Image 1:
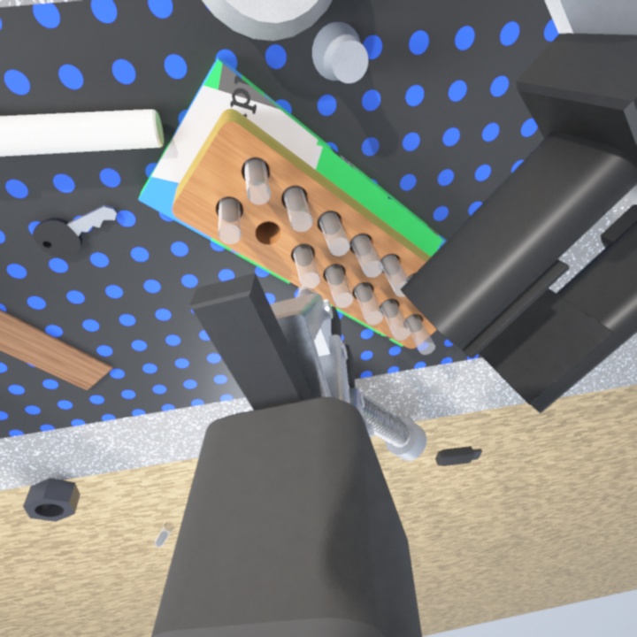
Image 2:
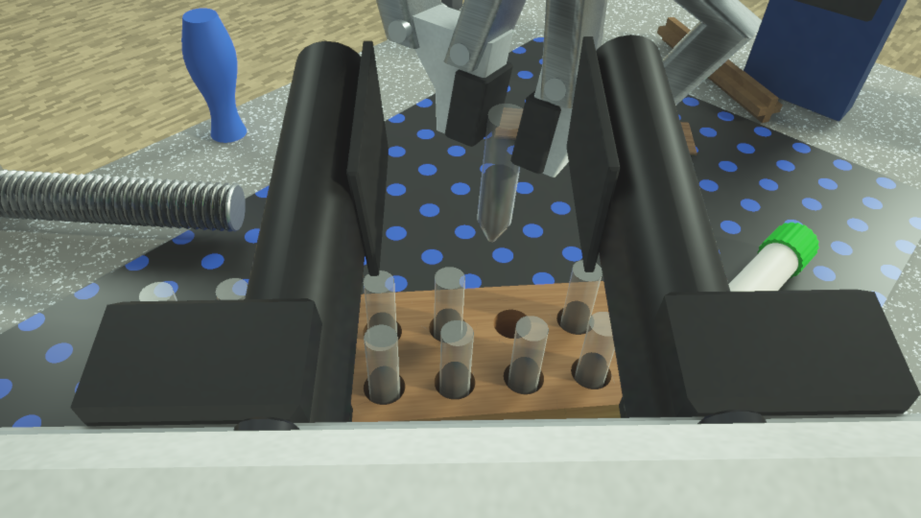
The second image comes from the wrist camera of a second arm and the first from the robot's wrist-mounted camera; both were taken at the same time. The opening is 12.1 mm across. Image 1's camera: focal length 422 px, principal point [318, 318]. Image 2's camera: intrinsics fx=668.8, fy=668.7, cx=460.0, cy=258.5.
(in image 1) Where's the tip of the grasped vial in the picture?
[303, 288]
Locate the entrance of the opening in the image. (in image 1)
[268, 233]
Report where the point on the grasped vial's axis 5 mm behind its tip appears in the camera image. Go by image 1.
[305, 294]
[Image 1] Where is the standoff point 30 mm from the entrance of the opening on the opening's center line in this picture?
[273, 268]
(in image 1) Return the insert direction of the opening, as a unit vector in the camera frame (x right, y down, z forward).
[-0.16, -0.63, 0.76]
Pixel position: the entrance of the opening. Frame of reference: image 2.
[512, 323]
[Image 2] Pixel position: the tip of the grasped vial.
[491, 238]
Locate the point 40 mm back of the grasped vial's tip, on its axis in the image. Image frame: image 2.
[507, 120]
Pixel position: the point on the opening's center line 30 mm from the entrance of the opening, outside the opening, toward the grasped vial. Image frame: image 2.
[521, 256]
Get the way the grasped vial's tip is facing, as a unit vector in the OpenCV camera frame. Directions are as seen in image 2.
[-0.05, 0.63, 0.77]
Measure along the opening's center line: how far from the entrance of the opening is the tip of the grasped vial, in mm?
41 mm
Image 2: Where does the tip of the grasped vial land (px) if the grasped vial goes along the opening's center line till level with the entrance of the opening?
[482, 336]
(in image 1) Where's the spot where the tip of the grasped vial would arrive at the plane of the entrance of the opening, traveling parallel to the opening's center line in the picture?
[291, 237]
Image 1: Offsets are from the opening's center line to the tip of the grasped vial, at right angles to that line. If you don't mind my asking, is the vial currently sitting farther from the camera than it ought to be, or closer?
farther
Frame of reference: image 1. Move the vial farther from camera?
No
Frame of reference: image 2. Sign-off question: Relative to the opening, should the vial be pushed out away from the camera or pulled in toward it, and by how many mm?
Out away from the camera, 6 mm
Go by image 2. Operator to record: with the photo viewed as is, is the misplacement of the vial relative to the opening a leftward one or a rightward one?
Leftward
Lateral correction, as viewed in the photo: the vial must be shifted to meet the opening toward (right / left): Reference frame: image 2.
Right
